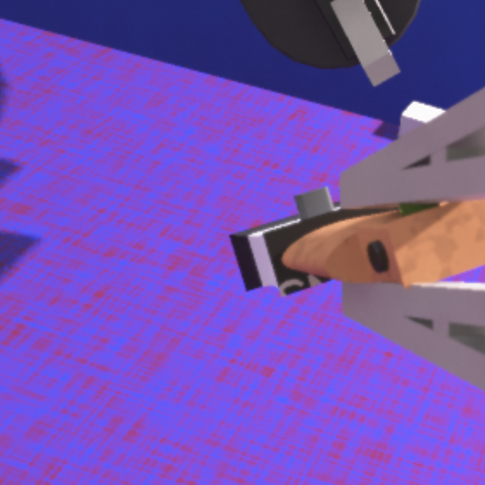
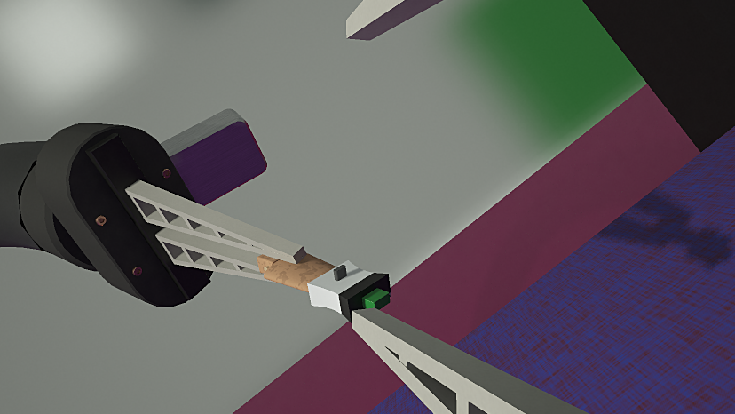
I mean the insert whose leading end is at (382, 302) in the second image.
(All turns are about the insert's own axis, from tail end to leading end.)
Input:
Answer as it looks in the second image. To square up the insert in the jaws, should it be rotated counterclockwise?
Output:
yes
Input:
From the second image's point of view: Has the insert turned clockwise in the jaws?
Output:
yes
